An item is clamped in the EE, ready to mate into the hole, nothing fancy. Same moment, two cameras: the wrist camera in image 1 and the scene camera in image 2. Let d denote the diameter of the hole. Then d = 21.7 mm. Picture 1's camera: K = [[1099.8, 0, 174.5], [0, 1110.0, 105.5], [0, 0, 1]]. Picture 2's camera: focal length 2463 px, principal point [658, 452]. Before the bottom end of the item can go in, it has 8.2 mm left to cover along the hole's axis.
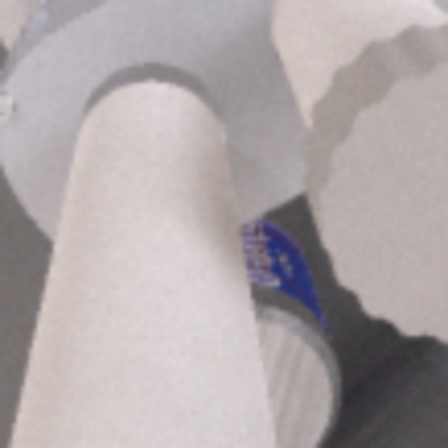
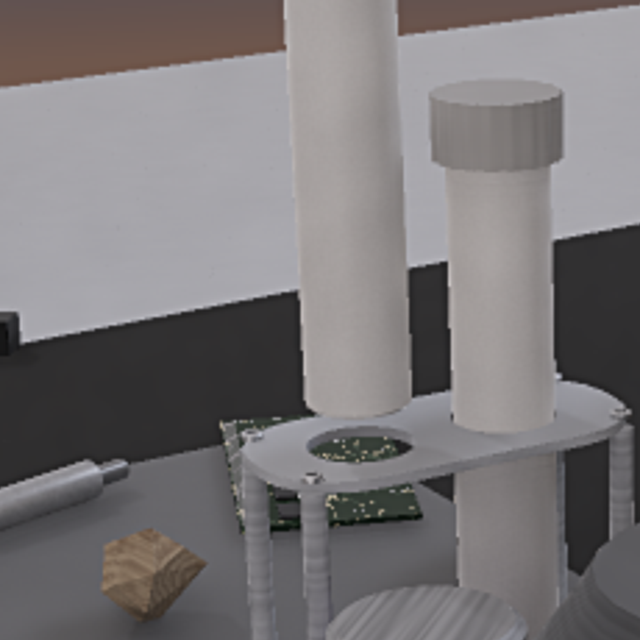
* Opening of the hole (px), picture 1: [152, 134]
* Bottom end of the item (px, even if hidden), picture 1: [151, 151]
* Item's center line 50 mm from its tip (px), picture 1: [147, 327]
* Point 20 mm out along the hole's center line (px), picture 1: [151, 184]
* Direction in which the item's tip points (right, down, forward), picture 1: [-0.01, -0.30, 0.95]
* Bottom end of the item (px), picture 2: [359, 404]
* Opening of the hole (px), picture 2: [361, 444]
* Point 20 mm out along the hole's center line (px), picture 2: [356, 347]
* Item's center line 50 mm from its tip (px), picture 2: [347, 154]
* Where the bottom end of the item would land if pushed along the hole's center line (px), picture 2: [361, 443]
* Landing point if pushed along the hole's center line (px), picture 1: [151, 132]

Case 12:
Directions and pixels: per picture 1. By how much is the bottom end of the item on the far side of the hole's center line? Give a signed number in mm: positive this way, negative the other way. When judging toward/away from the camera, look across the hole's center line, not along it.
-0.2

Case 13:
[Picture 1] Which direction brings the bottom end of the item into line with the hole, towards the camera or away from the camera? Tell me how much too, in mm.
Away, 0.2 mm
